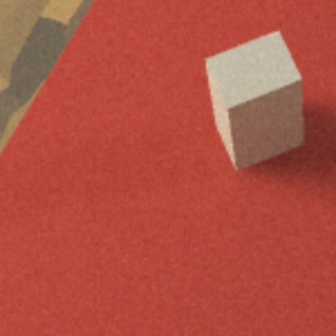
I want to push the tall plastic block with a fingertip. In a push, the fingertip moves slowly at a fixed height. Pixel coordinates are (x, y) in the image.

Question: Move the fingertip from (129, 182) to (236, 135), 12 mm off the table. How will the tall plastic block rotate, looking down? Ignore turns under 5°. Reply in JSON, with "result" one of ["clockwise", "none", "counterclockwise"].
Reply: {"result": "none"}
